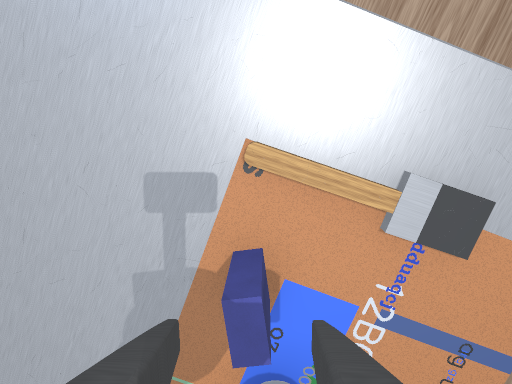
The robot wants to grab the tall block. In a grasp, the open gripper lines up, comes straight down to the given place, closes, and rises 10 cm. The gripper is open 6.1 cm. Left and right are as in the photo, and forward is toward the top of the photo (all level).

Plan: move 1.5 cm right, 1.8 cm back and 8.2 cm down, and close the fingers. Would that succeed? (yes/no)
no
